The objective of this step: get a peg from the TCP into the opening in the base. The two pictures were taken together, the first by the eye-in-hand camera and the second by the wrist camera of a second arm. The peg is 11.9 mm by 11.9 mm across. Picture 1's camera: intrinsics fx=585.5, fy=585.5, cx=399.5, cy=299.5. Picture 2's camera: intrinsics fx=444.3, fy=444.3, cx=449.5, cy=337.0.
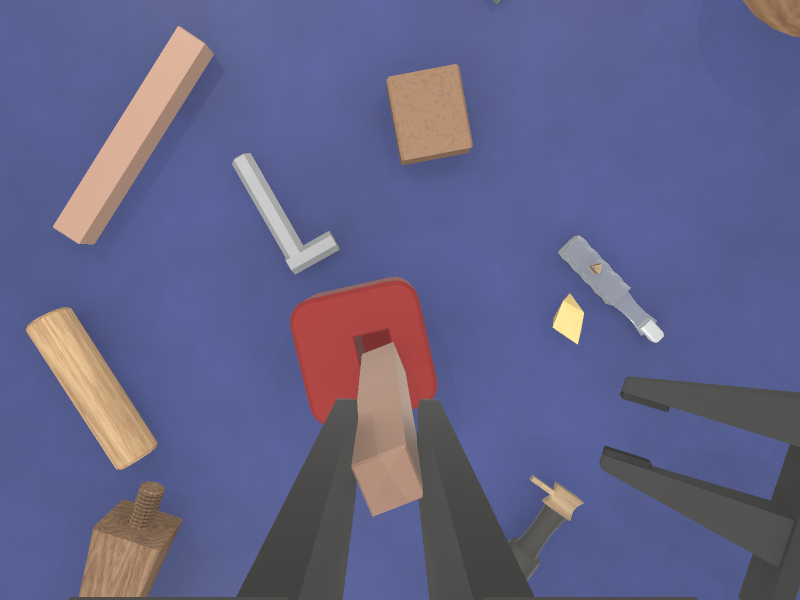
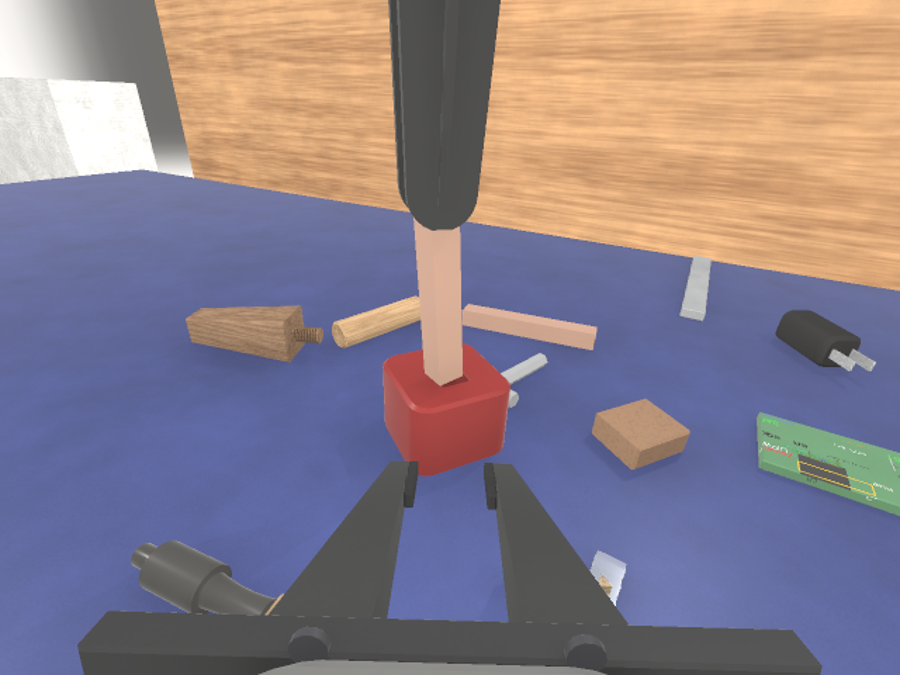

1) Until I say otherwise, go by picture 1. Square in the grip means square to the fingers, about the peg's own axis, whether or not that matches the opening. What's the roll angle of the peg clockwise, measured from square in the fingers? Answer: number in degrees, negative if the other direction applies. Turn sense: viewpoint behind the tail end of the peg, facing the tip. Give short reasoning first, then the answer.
Across its tip, its midline runs from (369, 368) to (398, 357)
Square in the fingers, that would run from (368, 362) to (399, 362)
So it's rolled about 22° counterclockwise
Answer: -22

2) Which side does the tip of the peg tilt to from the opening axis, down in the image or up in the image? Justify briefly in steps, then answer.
Tip at (383, 362)
50 mm back along its center line: (385, 410)
If it were straight, that would be at (382, 397)
The difference has a component of 13.4 px down in the image
At about 3.61 px/mm, that's 13.4 / 3.61 = 3.7 mm
Its tail end leans asin(3.7 / 50) = 4° that way, so its tip points up in the image
Answer: Up

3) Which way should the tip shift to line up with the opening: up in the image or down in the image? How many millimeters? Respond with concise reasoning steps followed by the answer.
Tip at (383, 362), opening at (374, 350)
Gap along the axis ≈ 2.9 mm
Pushed straight in, it lands at (383, 361)
Its miss has a component of 11.1 px down in the image
Scale that way ≈ 2.74 px/mm
Offset = 11.1 / 2.74 = 4.1 mm
Answer: Up, 4.1 mm

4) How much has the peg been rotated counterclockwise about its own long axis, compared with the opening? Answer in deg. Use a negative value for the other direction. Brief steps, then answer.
Across its tip, its midline runs from (369, 368) to (398, 357)
Matched to the opening, that would run from (368, 366) to (398, 359)
So it's rolled about 9° counterclockwise
Answer: +9
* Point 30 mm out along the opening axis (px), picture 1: (372, 366)
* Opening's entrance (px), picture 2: (450, 375)
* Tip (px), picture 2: (443, 375)
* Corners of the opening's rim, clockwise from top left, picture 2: (432, 371), (456, 366), (469, 380), (444, 386)
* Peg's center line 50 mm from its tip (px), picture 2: (438, 266)
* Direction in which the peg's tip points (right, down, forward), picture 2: [0.03, 0.86, 0.50]
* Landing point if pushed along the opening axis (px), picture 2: (443, 380)

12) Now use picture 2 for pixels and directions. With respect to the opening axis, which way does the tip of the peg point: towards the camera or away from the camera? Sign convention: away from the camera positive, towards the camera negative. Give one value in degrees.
+2

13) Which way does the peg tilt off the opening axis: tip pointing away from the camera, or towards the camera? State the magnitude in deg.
Away, 2°
